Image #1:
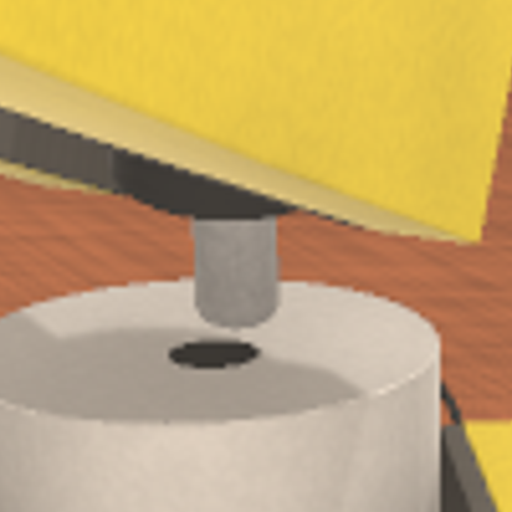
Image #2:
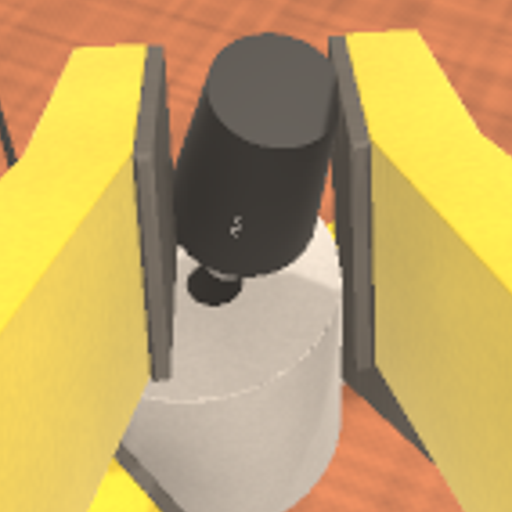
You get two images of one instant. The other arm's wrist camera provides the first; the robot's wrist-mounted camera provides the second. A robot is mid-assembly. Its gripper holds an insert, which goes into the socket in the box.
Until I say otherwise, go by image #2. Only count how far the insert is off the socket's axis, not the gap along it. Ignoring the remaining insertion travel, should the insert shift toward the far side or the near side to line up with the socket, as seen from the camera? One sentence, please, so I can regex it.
It should shift toward the near side.
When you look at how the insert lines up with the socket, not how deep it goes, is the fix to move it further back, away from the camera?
No
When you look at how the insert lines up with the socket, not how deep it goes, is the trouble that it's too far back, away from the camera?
Yes
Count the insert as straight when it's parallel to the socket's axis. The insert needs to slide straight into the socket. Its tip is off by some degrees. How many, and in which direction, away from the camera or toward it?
13 degrees, away from the camera.
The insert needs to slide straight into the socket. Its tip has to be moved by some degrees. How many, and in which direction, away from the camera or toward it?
13 degrees, toward the camera.
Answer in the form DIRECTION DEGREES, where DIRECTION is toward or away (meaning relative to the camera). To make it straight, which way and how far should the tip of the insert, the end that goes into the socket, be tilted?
toward 13
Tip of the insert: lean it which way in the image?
Right
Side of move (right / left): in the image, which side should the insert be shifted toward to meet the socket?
Left
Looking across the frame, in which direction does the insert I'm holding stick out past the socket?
To the right.
